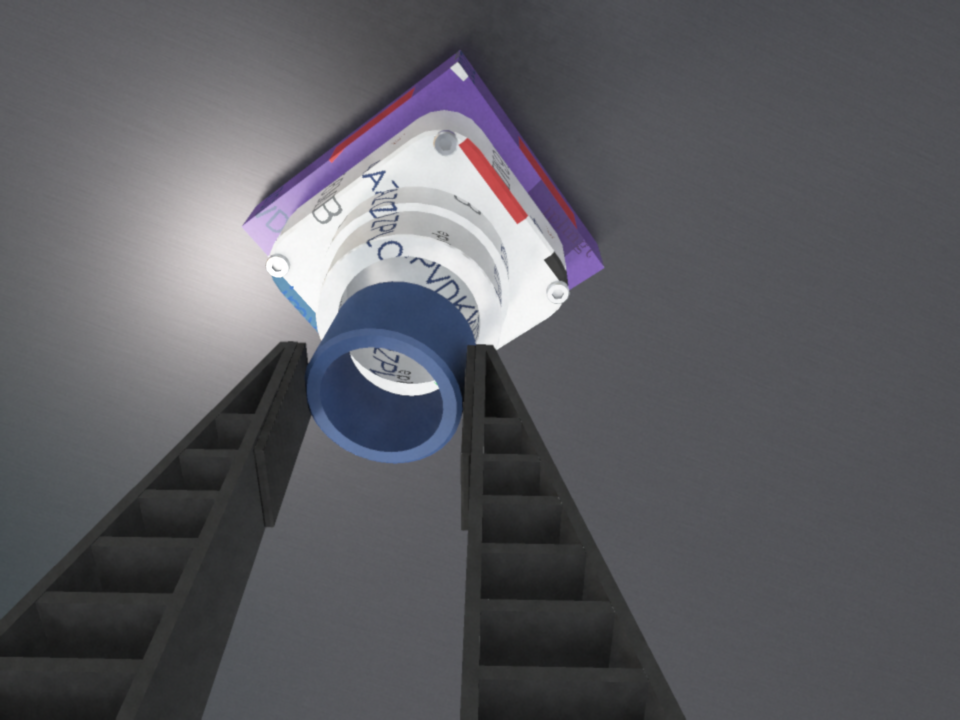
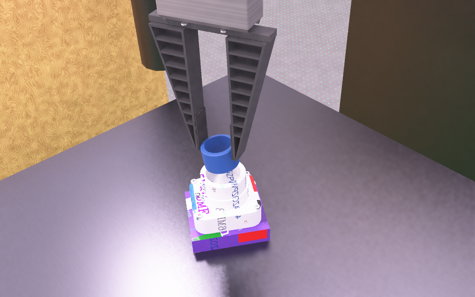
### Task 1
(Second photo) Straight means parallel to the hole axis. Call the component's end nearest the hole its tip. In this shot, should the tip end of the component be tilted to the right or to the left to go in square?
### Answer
It should be tilted to the left.
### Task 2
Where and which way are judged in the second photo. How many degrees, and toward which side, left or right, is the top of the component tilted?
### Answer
7 degrees, left
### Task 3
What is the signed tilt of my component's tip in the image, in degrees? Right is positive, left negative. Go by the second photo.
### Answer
7°
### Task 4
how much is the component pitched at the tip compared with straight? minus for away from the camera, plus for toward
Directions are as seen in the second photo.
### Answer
+2°
